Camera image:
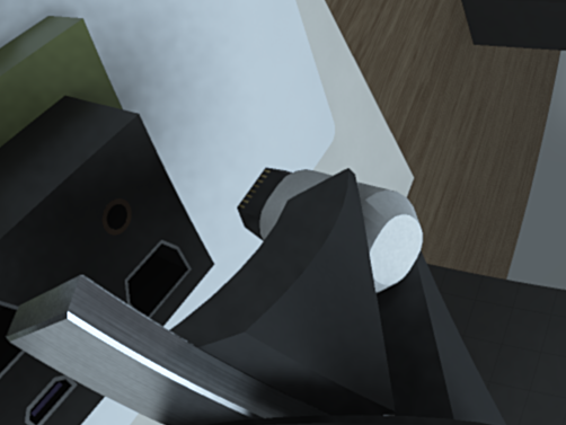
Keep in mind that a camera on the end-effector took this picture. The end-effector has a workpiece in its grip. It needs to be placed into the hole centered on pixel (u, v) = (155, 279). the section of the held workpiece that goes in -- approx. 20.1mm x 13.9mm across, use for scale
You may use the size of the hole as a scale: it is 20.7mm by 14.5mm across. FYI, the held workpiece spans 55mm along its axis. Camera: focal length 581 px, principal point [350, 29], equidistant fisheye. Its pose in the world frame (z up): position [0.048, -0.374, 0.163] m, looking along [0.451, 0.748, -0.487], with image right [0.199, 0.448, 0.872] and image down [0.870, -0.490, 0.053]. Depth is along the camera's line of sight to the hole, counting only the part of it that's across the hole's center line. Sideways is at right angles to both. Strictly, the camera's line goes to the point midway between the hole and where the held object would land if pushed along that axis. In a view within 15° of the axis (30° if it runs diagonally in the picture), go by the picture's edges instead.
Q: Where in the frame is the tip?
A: [267, 201]
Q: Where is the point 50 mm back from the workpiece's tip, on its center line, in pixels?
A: [381, 244]
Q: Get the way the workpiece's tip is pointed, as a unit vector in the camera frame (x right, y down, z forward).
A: [-0.59, 0.05, 0.80]
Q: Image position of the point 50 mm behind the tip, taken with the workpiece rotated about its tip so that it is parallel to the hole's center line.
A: [434, 240]
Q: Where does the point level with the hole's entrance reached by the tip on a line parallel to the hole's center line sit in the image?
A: [229, 190]
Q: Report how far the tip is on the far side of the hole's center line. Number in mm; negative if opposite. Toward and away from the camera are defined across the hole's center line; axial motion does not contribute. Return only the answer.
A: 17
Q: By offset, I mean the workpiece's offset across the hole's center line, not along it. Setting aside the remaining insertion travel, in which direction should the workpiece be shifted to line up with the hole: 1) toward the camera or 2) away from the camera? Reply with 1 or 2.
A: 1
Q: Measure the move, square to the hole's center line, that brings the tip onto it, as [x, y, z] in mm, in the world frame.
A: [1.3, -35.7, 0.0]
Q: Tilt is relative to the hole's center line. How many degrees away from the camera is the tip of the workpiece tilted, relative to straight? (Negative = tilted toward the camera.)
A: 24.2°
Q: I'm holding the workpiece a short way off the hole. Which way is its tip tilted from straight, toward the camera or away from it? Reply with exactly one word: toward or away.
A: away
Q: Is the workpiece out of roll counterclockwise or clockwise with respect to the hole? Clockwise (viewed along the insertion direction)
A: Counterclockwise
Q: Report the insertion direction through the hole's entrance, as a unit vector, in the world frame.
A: [0.00, 0.00, -1.00]
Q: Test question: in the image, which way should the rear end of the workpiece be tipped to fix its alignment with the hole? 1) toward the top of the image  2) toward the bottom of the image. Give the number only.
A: 1
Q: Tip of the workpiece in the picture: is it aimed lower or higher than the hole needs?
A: higher
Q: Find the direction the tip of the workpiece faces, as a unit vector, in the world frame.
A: [0.29, 0.31, -0.91]
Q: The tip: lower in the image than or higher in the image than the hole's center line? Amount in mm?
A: Higher, 31 mm
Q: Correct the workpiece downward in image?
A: Yes
